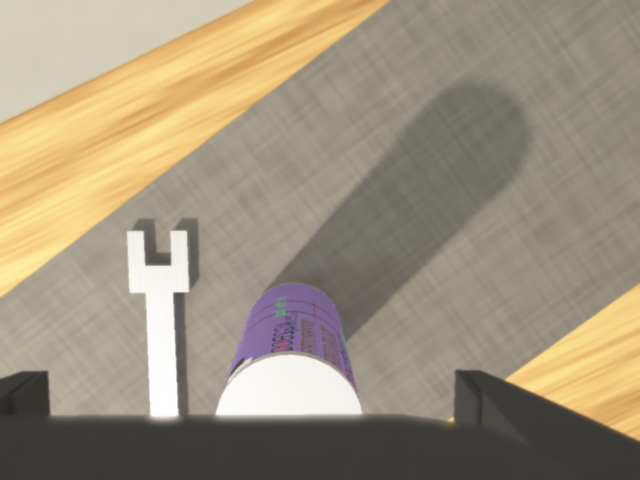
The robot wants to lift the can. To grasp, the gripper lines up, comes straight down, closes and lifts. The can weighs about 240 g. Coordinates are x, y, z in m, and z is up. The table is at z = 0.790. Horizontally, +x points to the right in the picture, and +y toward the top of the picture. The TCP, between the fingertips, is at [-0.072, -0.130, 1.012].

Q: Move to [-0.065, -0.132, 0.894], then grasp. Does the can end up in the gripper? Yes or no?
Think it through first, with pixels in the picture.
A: Open fingertips: [185, 294] and [403, 294]
Their height above the table: 0.104 m
Way in: clear.
Between the pads: nothing. They close 0.009 m to the side of it.
Answer: No
